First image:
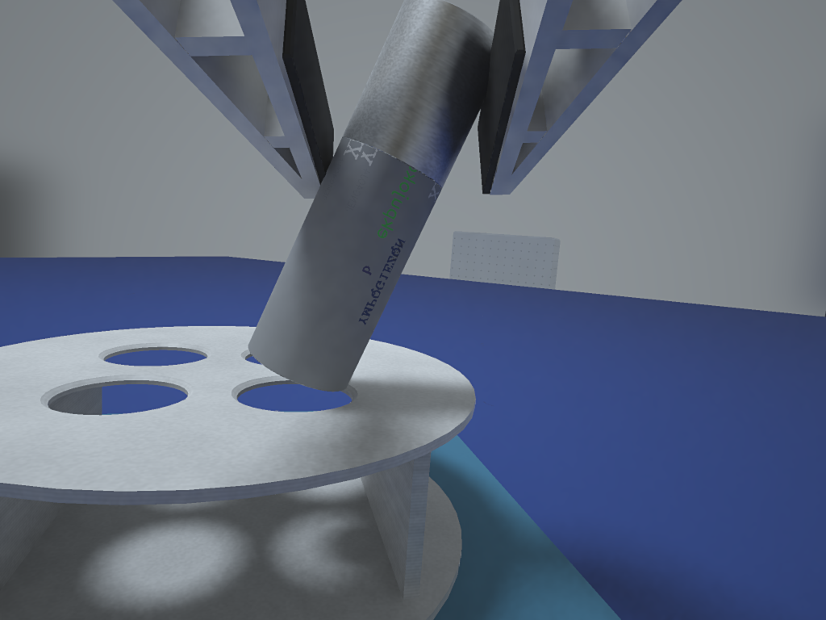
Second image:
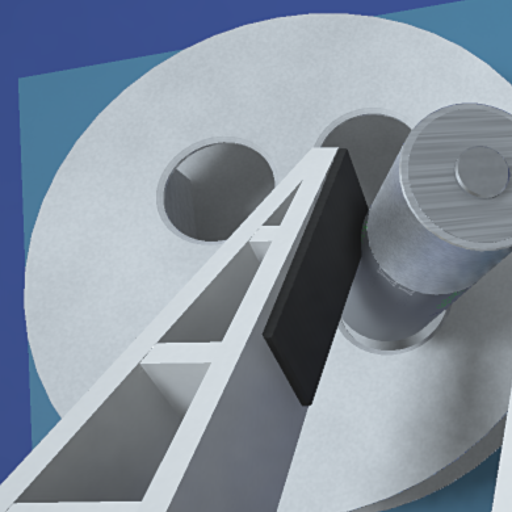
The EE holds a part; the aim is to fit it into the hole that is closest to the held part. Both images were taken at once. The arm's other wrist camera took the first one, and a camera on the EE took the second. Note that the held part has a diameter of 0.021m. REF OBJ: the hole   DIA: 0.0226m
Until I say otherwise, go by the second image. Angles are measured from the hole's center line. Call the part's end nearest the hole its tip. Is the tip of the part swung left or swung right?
It's swung left.
